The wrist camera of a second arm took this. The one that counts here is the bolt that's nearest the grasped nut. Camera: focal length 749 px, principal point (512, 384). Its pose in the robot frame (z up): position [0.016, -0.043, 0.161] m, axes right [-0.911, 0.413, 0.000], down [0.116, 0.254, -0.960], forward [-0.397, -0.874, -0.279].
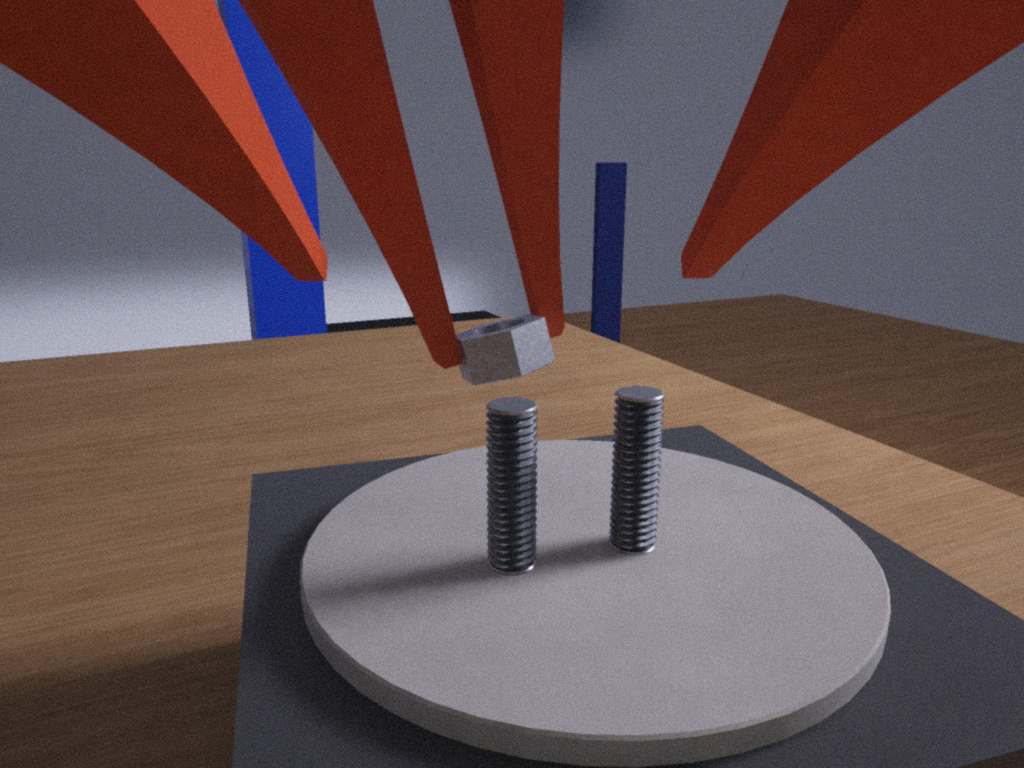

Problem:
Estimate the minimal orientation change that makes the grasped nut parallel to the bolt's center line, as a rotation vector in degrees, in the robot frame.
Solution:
[-9, -11, 0]
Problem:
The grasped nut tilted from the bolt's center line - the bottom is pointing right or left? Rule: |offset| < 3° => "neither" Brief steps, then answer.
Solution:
Bottom at (507, 370)
10 mm back along its center line: (497, 327)
If it were straight, that would be at (507, 327)
The difference has a component of 10.6 px left
At about 4.49 px/mm, that's 10.6 / 4.49 = 2.4 mm
Its upper end leans asin(2.4 / 10) = 14° that way, so its bottom points right
Final answer: Right
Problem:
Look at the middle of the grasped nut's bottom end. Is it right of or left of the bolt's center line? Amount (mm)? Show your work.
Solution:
Bottom at (507, 370), bolt at (511, 404)
Gap along the axis ≈ 7.4 mm
Pushed straight on, it lands at (507, 401)
Its miss has a component of 3.9 px left
Scale that way ≈ 4.39 px/mm
Offset = 3.9 / 4.39 = 0.9 mm
Final answer: Left, 0.9 mm
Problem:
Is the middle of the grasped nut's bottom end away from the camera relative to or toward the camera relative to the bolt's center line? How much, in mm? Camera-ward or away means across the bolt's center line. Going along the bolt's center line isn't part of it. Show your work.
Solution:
Bottom at (507, 370), bolt at (511, 404)
Gap along the axis ≈ 7.4 mm
Pushed straight on, it lands at (507, 401)
Its miss has a component of 2.2 px away from the camera
Scale that way ≈ 1.33 px/mm
Offset = 2.2 / 1.33 = 1.7 mm
Final answer: Away, 1.7 mm
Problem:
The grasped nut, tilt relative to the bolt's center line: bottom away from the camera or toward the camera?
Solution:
Toward
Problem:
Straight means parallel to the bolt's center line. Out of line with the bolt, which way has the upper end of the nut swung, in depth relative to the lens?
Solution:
Away from the lens
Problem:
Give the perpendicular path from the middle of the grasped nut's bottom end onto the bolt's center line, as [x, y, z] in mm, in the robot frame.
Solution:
[-0.1, 1.9, 0.0]
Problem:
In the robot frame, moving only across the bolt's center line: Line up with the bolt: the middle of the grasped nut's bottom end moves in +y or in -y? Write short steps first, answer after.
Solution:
Move right ≈ 0.9 mm, along [-0.91, 0.41, 0.00]
Move away from the camera ≈ -1.6 mm, along [-0.41, -0.91, 0.00]
y: 0.9 × 0.41 + -1.6 × -0.91 = 1.8 mm
Final answer: +y
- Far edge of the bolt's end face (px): (511, 396)
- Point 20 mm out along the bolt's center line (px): (511, 317)
